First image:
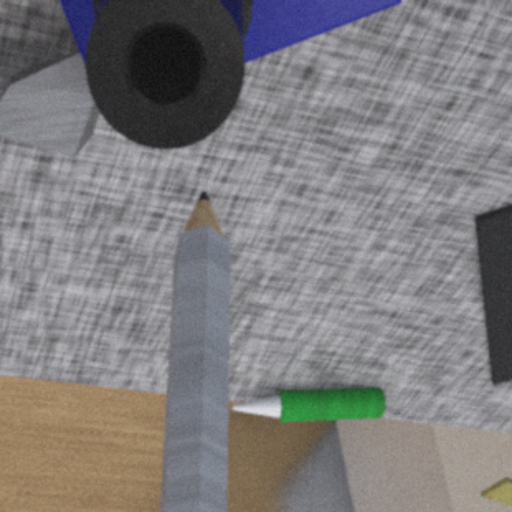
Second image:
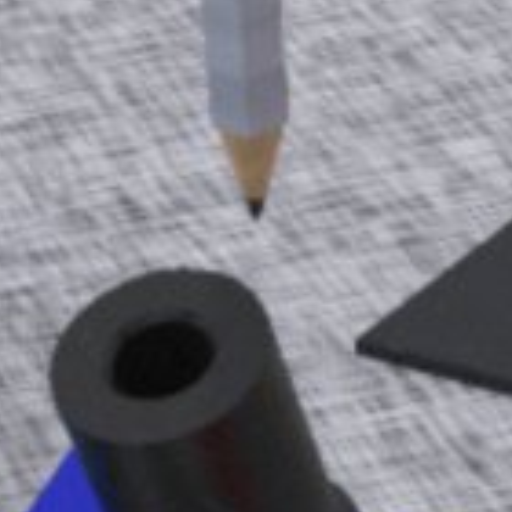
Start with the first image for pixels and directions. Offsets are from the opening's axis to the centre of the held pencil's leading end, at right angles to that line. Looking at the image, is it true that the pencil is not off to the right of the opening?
No
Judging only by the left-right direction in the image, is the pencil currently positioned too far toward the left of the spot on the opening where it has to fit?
No
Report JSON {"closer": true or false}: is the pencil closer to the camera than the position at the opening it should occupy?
{"closer": false}
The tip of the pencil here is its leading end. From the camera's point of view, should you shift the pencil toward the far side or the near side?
The near side
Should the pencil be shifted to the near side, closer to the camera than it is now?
Yes
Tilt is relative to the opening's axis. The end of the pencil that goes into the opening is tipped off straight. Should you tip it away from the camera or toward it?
away
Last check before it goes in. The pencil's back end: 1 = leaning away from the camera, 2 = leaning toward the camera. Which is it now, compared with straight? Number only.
1
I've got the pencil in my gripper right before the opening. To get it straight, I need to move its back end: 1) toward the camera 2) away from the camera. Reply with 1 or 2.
1
